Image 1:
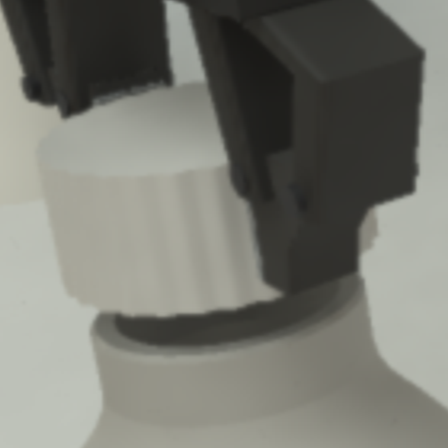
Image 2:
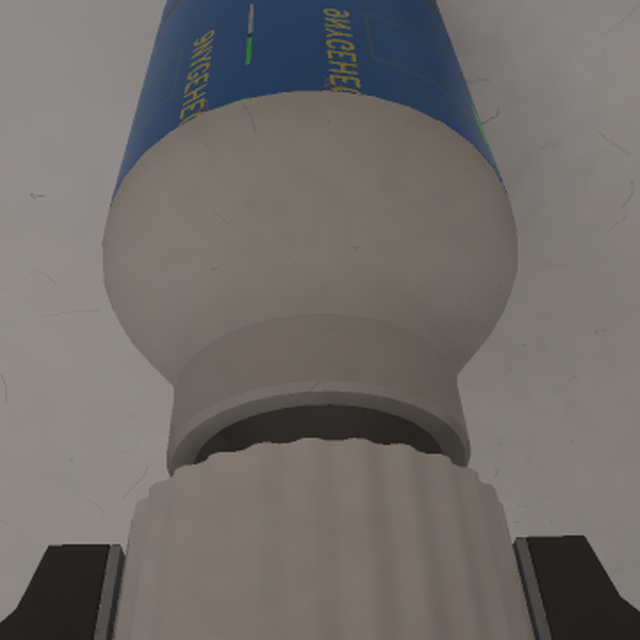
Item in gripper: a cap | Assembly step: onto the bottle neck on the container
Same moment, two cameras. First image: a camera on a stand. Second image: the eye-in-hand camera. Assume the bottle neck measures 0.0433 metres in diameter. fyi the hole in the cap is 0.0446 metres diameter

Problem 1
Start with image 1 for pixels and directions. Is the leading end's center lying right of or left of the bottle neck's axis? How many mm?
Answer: Right, 0.5 mm

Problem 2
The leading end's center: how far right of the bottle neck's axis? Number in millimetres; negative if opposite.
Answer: 0.5
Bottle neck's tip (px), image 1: (228, 300)
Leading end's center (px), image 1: (222, 252)
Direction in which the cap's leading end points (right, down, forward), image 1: [0.11, 0.94, 0.32]
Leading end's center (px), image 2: (317, 531)
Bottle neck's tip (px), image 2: (318, 472)
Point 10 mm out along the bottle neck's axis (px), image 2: (322, 545)
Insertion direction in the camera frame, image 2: [-0.02, -0.68, 0.74]
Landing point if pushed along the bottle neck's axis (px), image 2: (315, 473)
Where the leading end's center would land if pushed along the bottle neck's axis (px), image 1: (231, 300)
